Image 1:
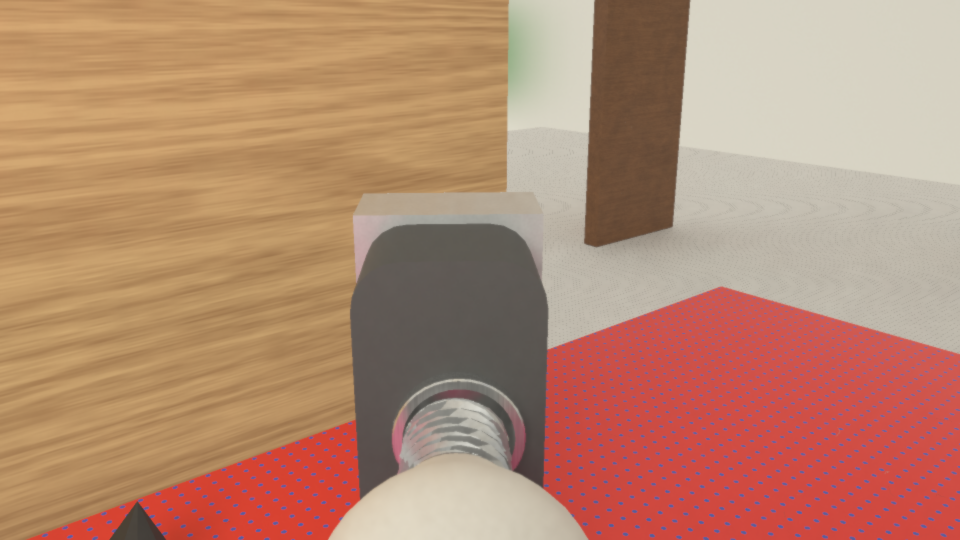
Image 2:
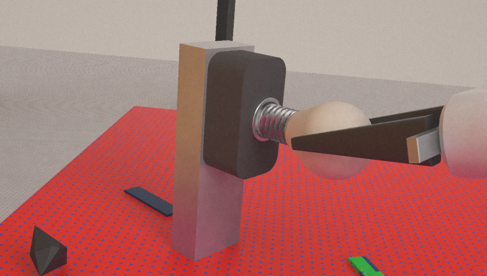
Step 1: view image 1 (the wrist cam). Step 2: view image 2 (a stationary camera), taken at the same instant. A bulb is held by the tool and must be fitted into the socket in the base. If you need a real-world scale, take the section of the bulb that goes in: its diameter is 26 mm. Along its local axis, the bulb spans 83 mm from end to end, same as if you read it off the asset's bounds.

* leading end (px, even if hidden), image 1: (455, 443)
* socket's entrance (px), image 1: (458, 440)
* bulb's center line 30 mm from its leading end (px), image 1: (456, 519)
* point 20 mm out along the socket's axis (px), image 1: (460, 487)
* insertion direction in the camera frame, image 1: [-0.03, -0.30, 0.95]
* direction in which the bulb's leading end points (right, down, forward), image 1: [-0.03, -0.30, 0.95]
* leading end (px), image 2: (268, 120)
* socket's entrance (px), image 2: (267, 119)
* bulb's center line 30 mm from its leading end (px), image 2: (301, 130)
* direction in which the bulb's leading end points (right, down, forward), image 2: [-0.73, -0.25, 0.63]
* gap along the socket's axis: 1.4 mm
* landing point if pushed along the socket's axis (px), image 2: (266, 120)
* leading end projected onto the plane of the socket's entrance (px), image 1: (454, 440)
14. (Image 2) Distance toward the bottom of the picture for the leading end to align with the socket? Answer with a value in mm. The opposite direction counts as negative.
-0.3
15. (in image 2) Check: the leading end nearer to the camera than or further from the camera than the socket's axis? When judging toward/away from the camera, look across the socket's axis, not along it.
nearer
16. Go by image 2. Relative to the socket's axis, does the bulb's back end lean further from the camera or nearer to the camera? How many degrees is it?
0.0 deg
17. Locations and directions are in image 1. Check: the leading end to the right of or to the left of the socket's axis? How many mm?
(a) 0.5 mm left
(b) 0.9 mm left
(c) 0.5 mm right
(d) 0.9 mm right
b
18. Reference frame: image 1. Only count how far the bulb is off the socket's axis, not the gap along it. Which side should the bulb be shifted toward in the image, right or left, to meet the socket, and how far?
Right, 0.9 mm
